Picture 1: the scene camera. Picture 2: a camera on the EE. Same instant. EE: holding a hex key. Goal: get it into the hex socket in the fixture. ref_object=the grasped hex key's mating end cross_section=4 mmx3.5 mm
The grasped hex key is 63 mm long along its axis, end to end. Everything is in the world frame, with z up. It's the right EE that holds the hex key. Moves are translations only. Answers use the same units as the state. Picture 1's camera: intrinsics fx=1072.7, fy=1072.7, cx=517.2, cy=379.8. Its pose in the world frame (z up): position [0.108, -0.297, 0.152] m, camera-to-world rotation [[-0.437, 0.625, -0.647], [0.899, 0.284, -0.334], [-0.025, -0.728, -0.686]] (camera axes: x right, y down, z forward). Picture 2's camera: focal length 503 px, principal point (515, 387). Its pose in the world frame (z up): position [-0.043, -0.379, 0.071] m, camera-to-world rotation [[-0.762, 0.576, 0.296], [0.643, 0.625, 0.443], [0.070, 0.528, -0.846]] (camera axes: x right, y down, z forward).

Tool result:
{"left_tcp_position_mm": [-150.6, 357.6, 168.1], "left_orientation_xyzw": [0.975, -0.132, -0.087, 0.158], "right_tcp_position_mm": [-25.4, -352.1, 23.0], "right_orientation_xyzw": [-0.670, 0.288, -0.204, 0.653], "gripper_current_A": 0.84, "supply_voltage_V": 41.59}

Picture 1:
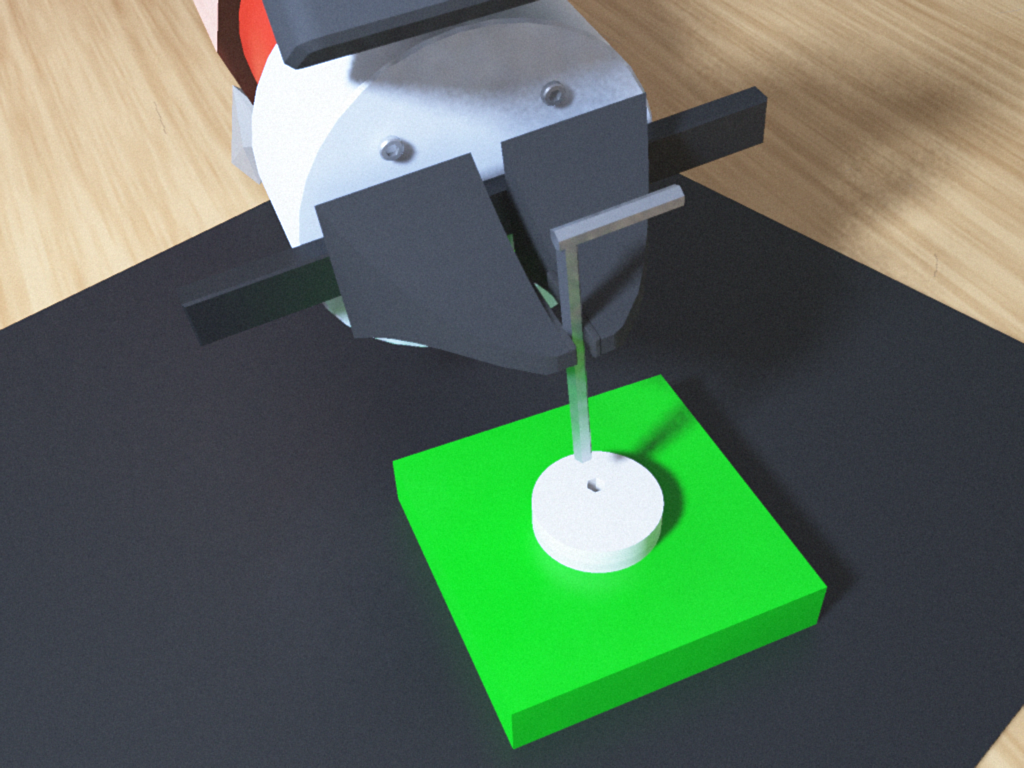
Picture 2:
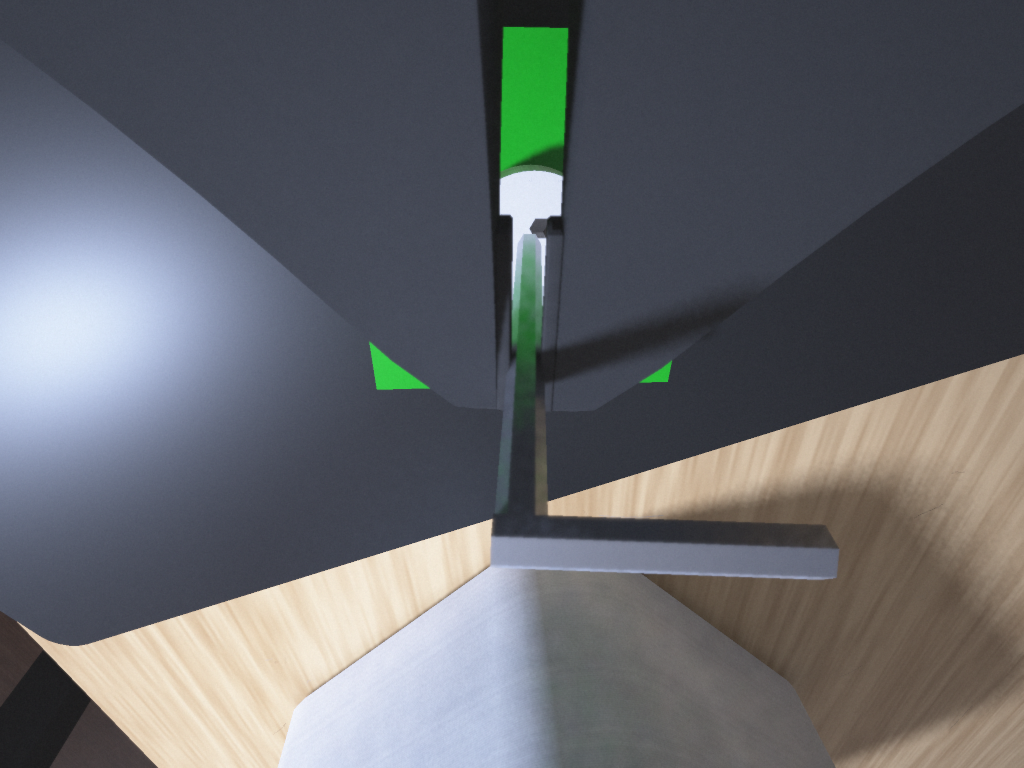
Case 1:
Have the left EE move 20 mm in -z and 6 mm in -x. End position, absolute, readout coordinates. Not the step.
[-156.6, 357.6, 148.1]

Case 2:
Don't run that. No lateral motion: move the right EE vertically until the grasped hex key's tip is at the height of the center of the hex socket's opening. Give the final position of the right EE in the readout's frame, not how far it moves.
[-25.4, -352.1, 12.7]
